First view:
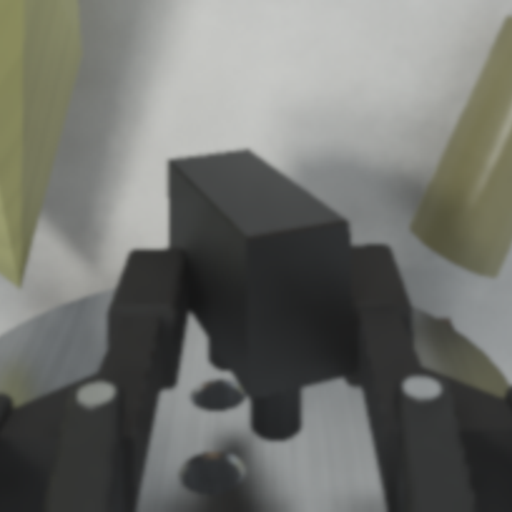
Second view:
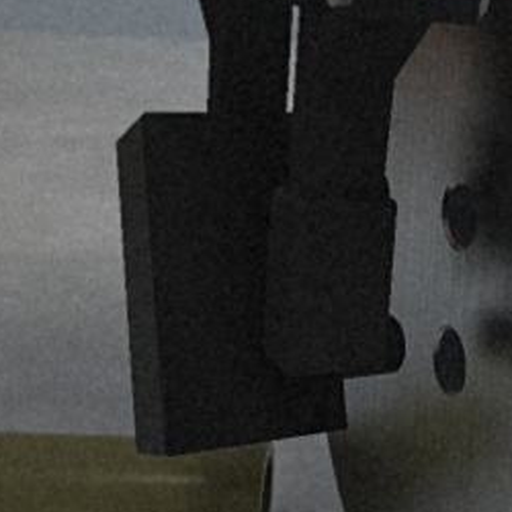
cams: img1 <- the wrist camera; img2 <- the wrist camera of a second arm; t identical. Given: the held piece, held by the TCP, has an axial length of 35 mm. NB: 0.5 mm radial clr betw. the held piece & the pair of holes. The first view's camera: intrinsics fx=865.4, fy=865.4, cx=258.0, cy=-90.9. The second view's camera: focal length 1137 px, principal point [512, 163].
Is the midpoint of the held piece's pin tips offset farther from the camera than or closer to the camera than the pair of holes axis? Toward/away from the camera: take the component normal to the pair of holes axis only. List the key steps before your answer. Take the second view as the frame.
The second view: leading end at [387, 267], pair of holes at [453, 288]
The first view: leading end at [252, 392], pair of holes at [215, 430]
Let g be the gap along the axis, d the offset away from the second view's camera, and s the offset downward in the second view
s ≈ -3.8 mm
In the second view it looks 9.4 mm out along the axis: 0.89 g + 0.46 d + 0.01 s = 9.4
In the first view it looks 6.4 mm across the axis (right is positive): 0.97 d - 0.24 s = 6.4
Solving: g = 7.7 mm, d = 5.7 mm
Answer: farther

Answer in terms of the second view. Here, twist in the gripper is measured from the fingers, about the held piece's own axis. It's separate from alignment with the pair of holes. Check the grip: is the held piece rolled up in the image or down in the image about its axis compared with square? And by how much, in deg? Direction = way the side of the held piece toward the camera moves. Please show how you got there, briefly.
Across its leading end, its midline runs from [377, 167] to [398, 371]
Square in the fingers, that would run from [393, 167] to [382, 365]
So it's rolled about 21° up in the image
Answer: up, 21 degrees

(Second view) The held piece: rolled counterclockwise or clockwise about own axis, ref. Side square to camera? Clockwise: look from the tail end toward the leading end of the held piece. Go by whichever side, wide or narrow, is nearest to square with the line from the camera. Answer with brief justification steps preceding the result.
Across its leading end, its midline runs from [377, 167] to [398, 371]
Square to the camera, that would run from [380, 166] to [394, 371]
So it's rolled about 5° counterclockwise
Answer: counterclockwise

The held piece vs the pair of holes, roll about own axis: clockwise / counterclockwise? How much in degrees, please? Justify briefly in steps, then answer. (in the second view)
Across its leading end, its midline runs from [377, 167] to [398, 371]
Matched to the pair of holes, that would run from [393, 167] to [382, 365]
So it's rolled about 21° counterclockwise
Answer: counterclockwise, 21 degrees

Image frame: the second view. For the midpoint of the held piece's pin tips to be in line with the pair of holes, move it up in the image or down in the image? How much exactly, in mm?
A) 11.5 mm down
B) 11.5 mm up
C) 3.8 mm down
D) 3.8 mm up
C

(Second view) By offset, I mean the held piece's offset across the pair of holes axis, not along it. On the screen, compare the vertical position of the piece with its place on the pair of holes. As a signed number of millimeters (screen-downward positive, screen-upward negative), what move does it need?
+3.8 mm
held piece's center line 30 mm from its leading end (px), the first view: [248, 217]
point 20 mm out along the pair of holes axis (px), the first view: [212, 315]
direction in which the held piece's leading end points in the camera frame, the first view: [0.02, 1.00, 0.01]
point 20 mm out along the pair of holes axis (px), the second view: [323, 300]
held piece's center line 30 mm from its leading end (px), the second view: [180, 284]
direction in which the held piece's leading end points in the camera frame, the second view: [0.86, -0.02, 0.51]
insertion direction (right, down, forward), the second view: [0.86, -0.02, 0.51]
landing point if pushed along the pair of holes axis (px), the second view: [434, 264]
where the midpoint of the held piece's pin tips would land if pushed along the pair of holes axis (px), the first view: [253, 437]
